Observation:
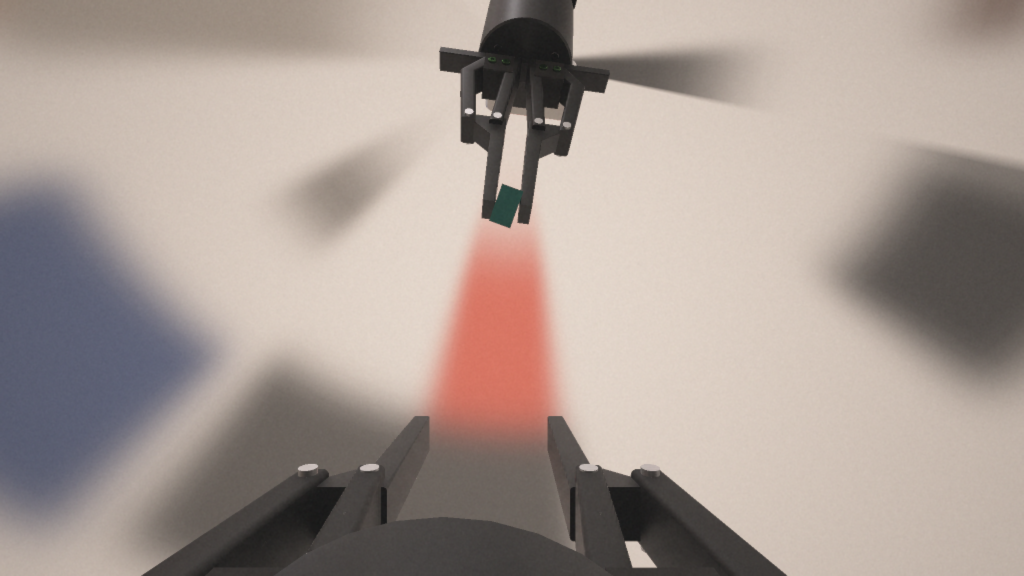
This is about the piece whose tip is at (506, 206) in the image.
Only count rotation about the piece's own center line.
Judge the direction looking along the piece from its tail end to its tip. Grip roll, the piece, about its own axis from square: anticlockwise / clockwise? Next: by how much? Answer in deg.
anticlockwise, 12.5°

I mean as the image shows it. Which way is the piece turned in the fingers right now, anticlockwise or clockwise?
clockwise

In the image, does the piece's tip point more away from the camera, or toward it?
toward
